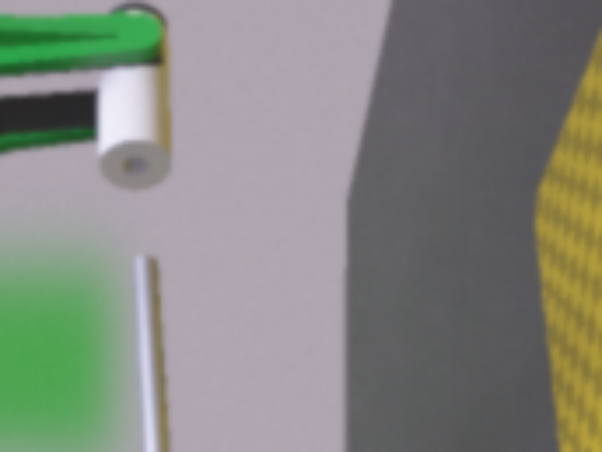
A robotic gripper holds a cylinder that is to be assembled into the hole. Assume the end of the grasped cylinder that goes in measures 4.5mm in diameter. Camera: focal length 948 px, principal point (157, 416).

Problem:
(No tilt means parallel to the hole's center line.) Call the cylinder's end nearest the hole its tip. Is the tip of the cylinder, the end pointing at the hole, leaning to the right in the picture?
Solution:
No
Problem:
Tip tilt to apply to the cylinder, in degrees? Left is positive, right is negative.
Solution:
-3°
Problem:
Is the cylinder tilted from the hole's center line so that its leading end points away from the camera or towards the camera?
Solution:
towards
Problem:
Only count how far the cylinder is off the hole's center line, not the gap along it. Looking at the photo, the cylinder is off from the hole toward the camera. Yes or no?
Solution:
No
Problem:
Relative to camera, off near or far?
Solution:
Far
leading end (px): (145, 262)
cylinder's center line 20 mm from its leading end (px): (151, 367)
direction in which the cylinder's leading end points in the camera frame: [-0.06, -0.93, 0.37]
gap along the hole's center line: 19.0 mm
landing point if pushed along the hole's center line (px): (144, 177)
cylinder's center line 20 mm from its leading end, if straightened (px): (145, 362)
